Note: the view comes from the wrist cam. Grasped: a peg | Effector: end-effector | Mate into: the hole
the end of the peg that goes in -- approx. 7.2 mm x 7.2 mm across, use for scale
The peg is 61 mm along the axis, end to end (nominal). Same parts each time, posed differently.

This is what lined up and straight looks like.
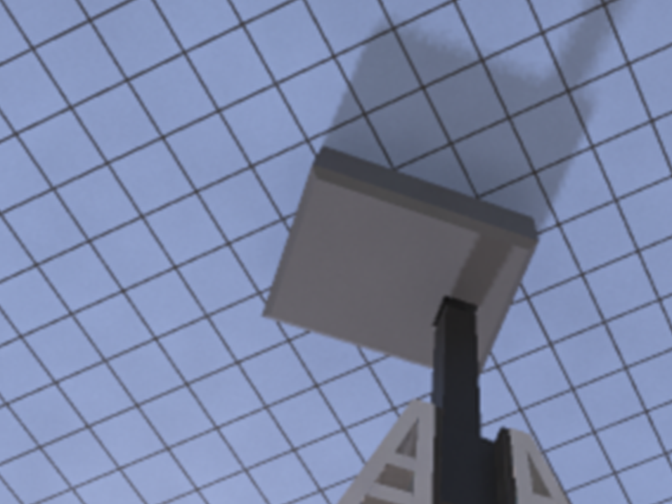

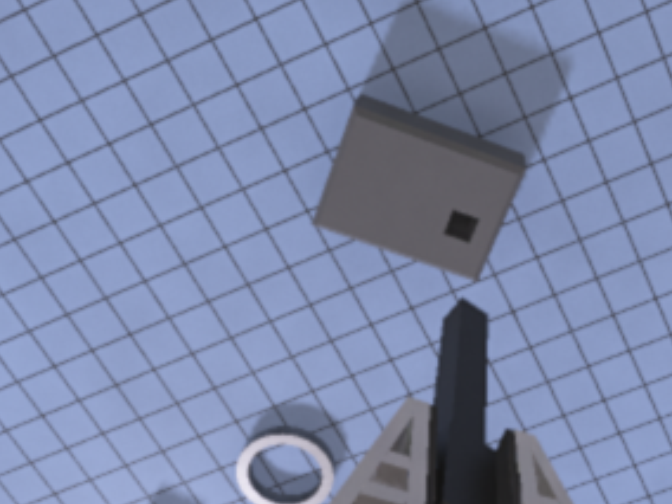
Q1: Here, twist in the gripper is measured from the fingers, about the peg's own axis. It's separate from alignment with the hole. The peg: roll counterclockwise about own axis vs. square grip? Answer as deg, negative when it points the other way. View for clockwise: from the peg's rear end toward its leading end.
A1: -15.9

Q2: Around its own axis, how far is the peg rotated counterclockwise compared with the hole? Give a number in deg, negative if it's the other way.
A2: -15.4

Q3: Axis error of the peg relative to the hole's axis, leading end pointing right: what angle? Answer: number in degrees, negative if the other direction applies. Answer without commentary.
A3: 1.7

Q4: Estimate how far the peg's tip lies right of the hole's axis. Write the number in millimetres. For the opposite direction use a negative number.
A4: 1.5
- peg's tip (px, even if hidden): (465,315)
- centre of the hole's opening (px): (461,226)
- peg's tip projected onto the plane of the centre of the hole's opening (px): (467,216)

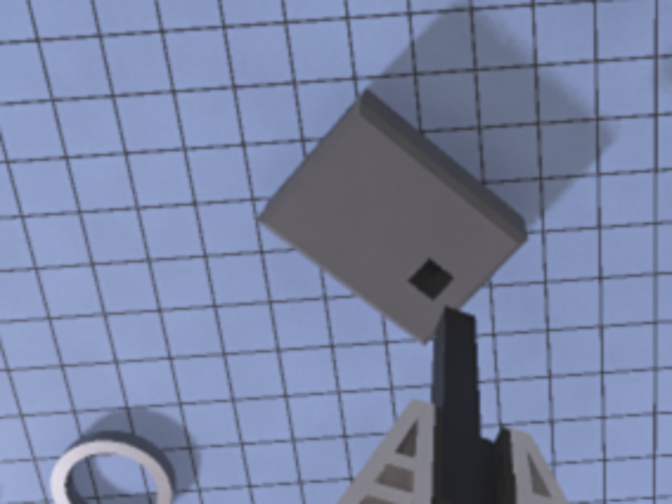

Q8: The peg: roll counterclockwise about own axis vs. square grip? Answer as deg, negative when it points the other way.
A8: -0.8

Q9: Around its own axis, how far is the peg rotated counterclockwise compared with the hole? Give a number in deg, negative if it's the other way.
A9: 20.1

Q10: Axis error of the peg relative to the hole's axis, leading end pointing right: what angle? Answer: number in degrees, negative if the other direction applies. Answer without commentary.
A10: 0.0

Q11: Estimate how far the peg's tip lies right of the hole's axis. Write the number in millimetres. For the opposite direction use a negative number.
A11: 5.7
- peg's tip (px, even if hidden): (454,322)
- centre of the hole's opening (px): (431,279)
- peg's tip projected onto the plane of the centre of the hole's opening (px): (454,286)

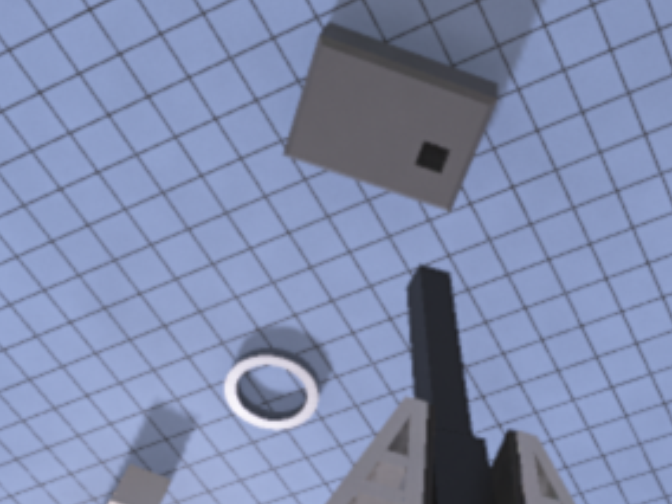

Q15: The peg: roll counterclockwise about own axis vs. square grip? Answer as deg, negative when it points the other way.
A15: -4.9

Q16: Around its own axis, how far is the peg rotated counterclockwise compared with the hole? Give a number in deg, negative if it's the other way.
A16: -4.4

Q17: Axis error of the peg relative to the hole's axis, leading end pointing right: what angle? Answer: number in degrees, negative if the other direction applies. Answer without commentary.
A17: -9.3

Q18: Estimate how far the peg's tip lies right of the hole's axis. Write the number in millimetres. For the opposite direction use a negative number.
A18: 3.3
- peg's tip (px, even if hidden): (428,278)
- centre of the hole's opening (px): (432,157)
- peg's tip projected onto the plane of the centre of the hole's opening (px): (444,156)

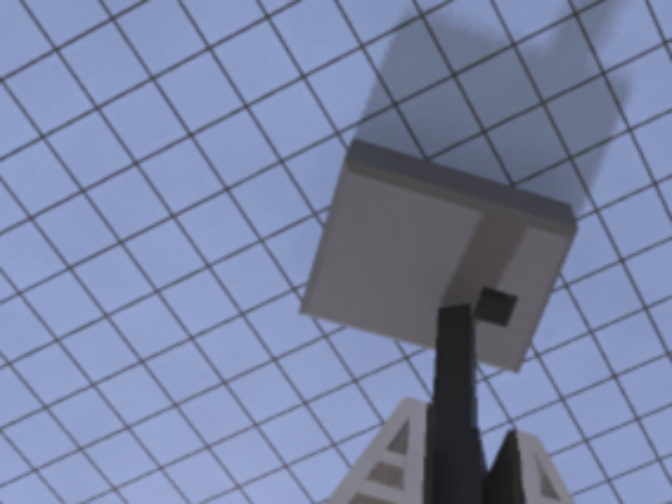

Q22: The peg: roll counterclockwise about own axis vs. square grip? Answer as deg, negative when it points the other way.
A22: 30.2

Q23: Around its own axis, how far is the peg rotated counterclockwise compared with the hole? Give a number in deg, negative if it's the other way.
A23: 28.0

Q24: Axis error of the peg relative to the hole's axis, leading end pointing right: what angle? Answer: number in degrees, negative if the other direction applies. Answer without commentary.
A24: 0.0

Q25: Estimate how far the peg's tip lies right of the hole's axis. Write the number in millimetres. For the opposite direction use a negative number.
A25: -8.5
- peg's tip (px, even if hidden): (456,318)
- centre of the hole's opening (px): (495,307)
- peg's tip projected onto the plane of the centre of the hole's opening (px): (456,318)

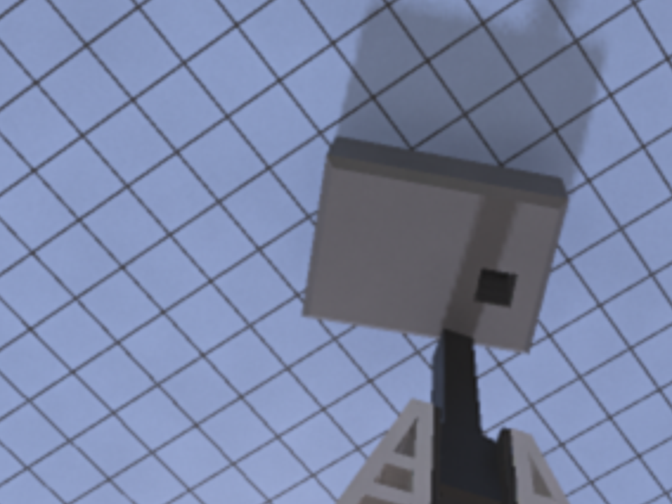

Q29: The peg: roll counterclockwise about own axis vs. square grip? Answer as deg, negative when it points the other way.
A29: -0.1

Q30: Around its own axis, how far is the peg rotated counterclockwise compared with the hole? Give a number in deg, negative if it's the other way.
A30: -9.1

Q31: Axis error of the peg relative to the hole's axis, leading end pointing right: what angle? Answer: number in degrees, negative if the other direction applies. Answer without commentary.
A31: -1.3

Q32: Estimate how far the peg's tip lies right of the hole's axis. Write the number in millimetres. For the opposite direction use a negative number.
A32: -10.0
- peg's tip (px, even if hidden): (453,346)
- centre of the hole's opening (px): (495,288)
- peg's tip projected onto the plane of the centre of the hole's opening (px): (453,344)
